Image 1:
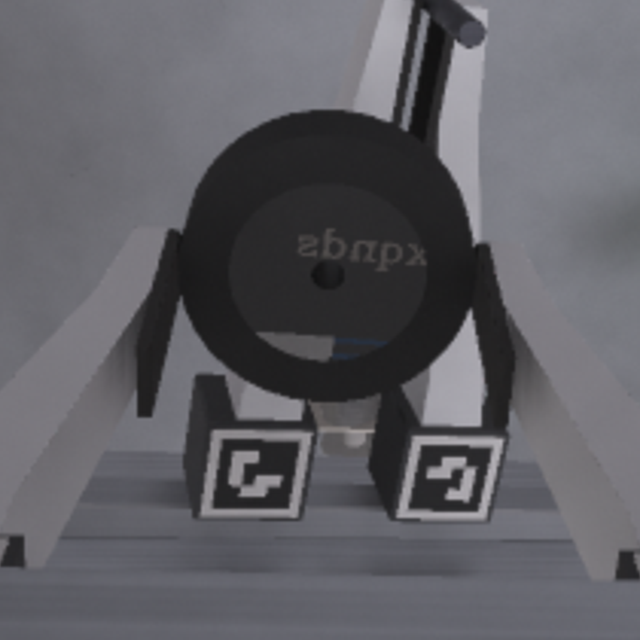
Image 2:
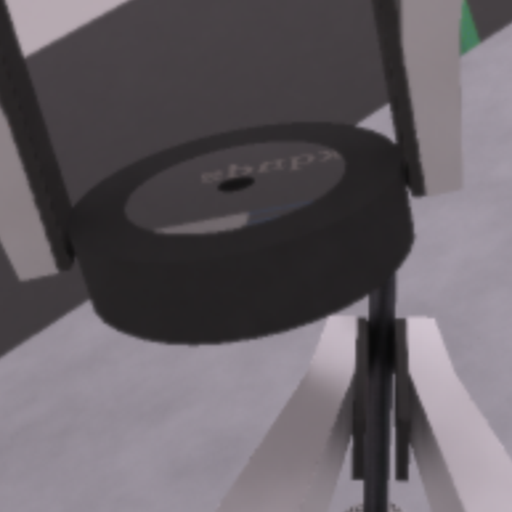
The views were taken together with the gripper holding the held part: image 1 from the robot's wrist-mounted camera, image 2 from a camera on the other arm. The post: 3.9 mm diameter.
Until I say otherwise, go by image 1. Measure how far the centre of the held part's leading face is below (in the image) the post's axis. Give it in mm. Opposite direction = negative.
25.1
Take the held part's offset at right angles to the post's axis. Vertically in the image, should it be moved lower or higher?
Higher
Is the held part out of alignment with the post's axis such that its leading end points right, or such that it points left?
right
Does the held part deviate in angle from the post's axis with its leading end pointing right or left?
right
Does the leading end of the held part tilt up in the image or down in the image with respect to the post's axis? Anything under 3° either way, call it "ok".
ok
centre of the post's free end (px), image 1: (471, 34)
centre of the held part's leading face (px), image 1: (328, 241)
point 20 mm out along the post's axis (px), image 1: (522, 78)
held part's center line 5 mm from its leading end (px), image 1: (328, 257)
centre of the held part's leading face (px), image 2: (255, 264)
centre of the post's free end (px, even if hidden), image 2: (385, 210)
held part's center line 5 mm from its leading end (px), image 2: (245, 224)
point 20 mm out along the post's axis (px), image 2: (389, 65)
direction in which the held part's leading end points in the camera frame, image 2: [0.15, 0.87, 0.47]
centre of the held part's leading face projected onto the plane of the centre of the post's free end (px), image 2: (256, 294)
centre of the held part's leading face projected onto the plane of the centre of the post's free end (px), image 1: (323, 230)
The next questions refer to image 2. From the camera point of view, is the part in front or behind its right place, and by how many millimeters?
In front, 27.9 mm
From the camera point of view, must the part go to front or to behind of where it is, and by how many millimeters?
To behind, 27.9 mm
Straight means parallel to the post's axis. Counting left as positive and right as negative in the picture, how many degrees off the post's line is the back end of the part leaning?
11°
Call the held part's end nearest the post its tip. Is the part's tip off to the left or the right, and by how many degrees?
The right, 11°
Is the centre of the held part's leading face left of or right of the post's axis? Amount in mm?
left, 15.9 mm
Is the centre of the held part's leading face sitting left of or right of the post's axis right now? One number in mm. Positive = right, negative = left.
-15.9
